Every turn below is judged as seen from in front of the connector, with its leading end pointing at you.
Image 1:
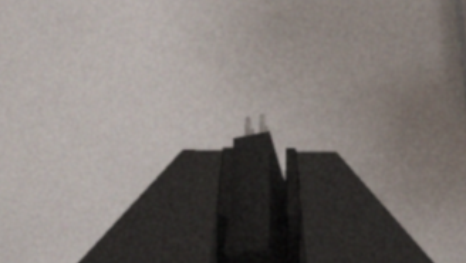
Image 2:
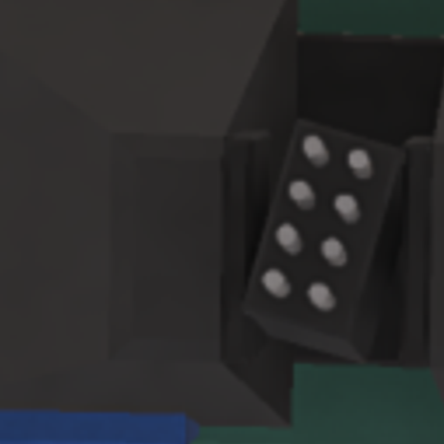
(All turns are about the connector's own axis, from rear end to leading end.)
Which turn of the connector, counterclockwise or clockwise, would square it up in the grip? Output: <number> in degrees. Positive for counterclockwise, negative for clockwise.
15
